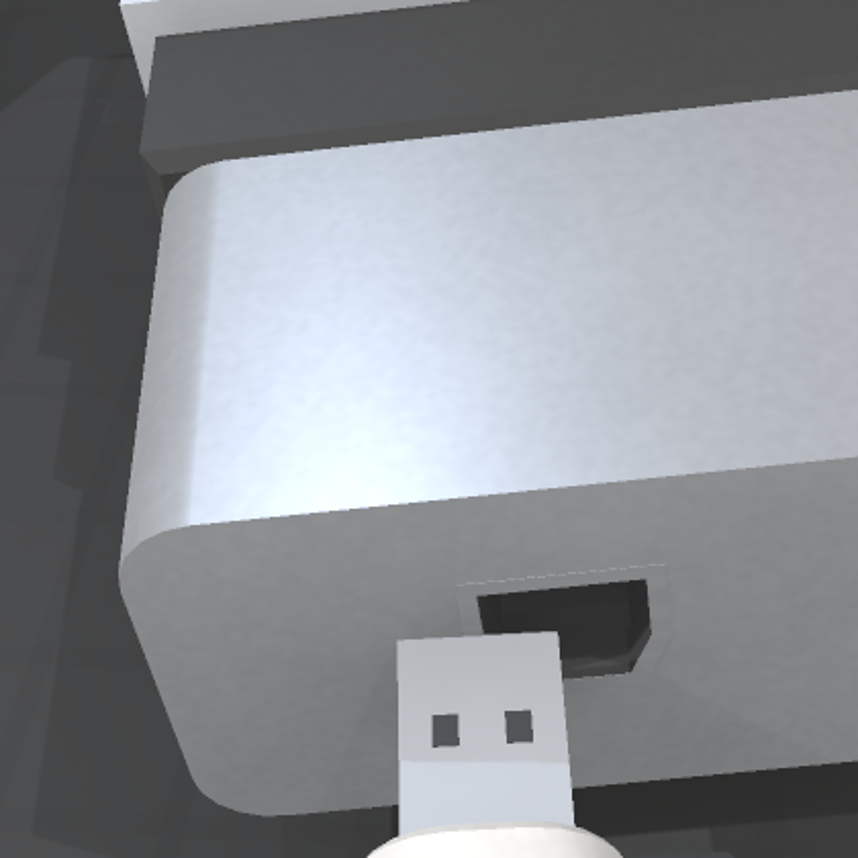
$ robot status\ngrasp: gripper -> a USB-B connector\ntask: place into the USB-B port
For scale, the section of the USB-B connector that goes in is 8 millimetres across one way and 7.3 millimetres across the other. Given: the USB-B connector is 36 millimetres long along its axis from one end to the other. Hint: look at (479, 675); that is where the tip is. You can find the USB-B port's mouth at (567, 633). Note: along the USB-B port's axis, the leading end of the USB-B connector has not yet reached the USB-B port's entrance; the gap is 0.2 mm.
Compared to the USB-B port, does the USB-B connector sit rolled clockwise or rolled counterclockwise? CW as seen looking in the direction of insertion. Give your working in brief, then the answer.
Across its tip, its midline runs from (401, 679) to (557, 671)
Matched to the USB-B port, that would run from (402, 683) to (557, 667)
So it's rolled about 5° clockwise
Answer: Clockwise
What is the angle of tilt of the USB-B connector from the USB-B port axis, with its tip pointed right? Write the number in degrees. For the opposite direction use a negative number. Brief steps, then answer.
Tip at (479, 675)
10 mm back along its center line: (488, 850)
If it were straight, that would be at (487, 850)
The difference has a component of 1.3 px right
At about 21.1 px/mm, that's 1.3 / 21.1 = 0.1 mm
Its tail end leans asin(0.1 / 10) = 1° that way, so its tip points left
Answer: -1
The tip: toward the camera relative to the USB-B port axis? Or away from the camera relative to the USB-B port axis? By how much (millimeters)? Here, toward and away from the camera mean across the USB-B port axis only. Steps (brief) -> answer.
Tip at (479, 675), USB-B port at (567, 633)
Gap along the axis ≈ 0.2 mm
Pushed straight in, it lands at (479, 672)
Its miss has a component of 33.3 px away from the camera
Scale that way ≈ 11.85 px/mm
Offset = 33.3 / 11.85 = 2.8 mm
Answer: Away, 2.8 mm
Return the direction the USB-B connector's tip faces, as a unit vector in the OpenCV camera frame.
[-0.04, -0.67, 0.74]
